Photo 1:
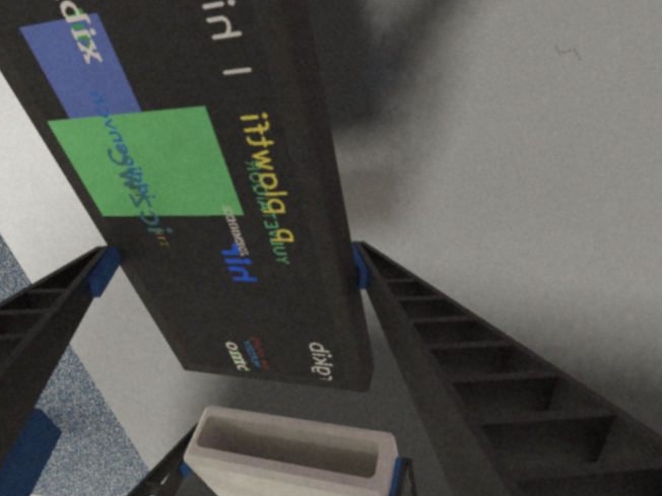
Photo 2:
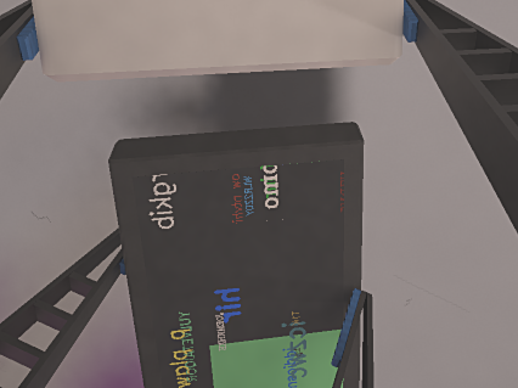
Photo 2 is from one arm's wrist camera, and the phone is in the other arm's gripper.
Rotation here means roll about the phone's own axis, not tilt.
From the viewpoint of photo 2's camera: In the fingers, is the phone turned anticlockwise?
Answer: Yes
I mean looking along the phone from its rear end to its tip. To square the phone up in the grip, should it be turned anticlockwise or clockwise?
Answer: Anticlockwise
